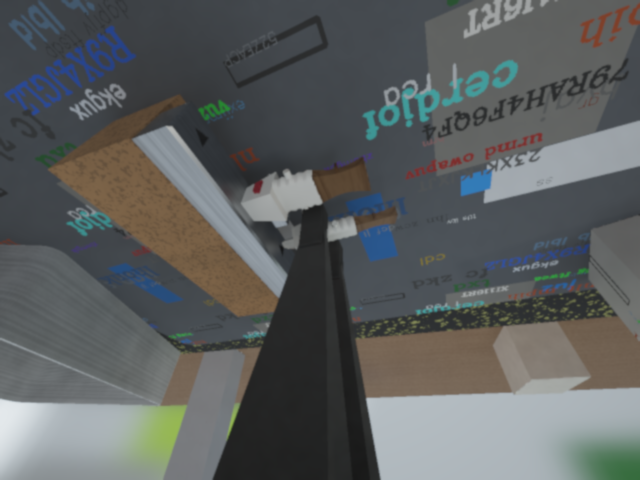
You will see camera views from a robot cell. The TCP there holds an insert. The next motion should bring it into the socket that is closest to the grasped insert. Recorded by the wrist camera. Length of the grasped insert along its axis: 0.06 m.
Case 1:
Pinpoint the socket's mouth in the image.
(281, 249)
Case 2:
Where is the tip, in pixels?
(282, 243)
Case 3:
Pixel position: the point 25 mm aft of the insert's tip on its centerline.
(328, 232)
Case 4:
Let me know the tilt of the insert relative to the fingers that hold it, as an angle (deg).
98
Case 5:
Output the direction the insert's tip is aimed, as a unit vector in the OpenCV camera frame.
[-0.96, 0.25, 0.09]
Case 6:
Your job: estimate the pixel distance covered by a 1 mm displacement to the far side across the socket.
0.8
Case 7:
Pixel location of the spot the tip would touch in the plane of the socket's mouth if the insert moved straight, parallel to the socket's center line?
(280, 244)
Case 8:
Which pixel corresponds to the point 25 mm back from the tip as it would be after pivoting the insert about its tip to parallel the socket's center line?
(327, 234)
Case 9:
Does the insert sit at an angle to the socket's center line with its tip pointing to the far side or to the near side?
Near side
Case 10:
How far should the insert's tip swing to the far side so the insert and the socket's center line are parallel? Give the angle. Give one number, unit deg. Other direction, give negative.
+9
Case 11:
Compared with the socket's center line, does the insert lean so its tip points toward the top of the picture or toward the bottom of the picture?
Down
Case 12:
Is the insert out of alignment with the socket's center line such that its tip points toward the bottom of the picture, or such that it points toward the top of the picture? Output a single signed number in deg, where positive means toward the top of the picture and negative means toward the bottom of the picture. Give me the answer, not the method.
-3
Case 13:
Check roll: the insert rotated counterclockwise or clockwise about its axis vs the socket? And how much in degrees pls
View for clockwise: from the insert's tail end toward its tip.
Hard to tell from this view: probably between 1 degree counterclockwise and 43 degrees counterclockwise. I'd look again from closer, or from another side.
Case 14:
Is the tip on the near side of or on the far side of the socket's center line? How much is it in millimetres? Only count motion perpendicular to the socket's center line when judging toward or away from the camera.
1.1 mm to the near side
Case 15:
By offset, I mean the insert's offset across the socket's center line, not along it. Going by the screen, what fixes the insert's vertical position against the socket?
Bring it lower
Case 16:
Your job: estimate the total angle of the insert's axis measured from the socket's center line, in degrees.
9
